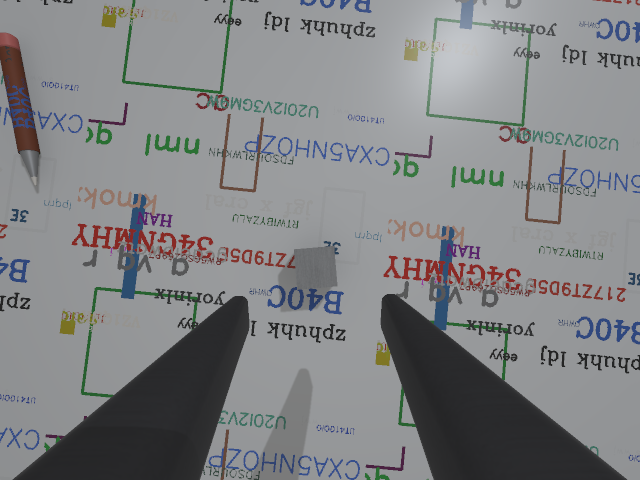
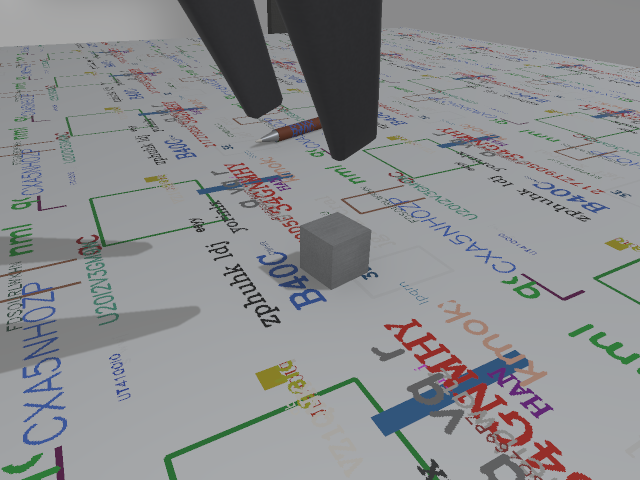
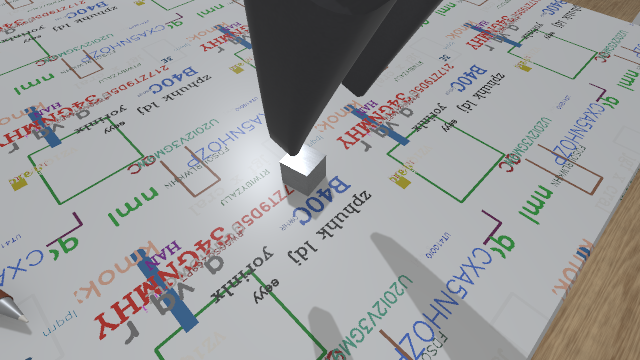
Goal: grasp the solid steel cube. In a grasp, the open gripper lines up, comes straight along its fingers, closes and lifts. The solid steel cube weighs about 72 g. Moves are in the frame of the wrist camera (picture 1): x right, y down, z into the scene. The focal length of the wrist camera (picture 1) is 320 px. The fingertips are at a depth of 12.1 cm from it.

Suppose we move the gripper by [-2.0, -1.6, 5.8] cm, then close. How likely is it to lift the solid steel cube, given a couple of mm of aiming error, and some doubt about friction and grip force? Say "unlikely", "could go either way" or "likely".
unlikely

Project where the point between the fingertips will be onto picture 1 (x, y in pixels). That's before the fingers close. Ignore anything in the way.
[281, 260]
